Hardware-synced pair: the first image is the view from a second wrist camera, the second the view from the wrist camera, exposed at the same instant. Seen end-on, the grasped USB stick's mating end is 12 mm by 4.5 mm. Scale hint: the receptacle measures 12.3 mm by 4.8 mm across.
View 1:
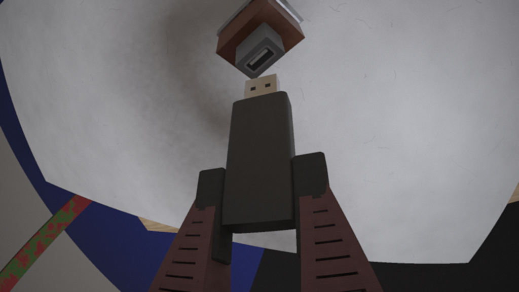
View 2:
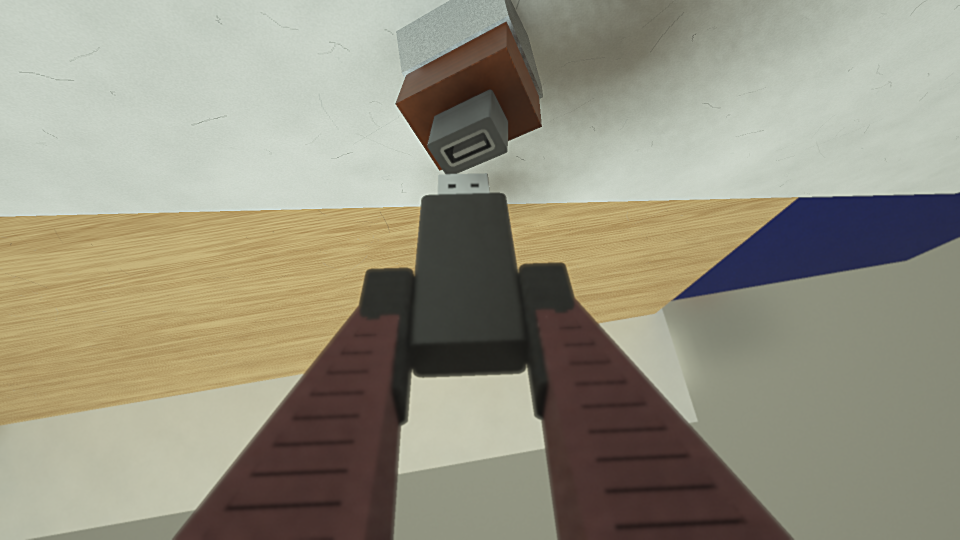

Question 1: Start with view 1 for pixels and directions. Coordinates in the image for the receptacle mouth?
(260, 59)
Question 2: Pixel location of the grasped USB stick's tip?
(262, 81)
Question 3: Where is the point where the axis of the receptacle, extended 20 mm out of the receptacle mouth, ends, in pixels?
(262, 88)
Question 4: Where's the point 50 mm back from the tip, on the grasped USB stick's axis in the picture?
(260, 214)
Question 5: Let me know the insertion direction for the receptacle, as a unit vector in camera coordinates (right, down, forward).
[-0.05, -0.77, 0.64]
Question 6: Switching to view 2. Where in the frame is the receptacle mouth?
(467, 148)
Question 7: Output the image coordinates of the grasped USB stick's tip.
(463, 181)
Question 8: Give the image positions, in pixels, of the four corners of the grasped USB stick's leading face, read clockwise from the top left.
(438, 174), (487, 172), (487, 188), (439, 190)
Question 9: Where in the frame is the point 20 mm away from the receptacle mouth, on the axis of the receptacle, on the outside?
(462, 192)
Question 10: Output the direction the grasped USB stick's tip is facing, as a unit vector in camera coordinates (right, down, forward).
[-0.04, -0.67, 0.74]
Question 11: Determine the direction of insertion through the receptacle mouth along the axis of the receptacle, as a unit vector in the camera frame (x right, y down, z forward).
[0.05, -0.71, 0.70]
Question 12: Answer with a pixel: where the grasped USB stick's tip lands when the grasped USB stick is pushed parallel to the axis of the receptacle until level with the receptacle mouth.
(467, 148)
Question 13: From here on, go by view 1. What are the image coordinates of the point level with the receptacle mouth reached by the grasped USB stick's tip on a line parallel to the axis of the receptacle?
(260, 59)
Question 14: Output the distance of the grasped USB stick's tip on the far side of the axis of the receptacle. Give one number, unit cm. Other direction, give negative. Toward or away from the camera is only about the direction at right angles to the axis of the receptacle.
0.01
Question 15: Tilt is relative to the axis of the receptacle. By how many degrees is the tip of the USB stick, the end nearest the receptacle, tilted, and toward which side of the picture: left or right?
4° to the right
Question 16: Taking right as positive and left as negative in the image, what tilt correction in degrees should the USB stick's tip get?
-4°
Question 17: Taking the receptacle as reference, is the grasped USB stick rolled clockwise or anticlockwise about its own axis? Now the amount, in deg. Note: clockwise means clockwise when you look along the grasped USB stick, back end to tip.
Clockwise, 27 degrees
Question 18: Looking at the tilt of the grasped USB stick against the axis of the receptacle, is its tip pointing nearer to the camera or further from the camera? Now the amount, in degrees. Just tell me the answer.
Nearer, 5 degrees
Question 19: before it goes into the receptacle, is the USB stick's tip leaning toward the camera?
yes
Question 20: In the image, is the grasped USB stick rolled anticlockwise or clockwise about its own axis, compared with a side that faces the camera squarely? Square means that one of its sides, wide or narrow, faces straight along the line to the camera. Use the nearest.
Anticlockwise
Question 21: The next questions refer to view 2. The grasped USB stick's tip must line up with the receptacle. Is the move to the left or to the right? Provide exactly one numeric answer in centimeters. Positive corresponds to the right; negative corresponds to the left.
0.01
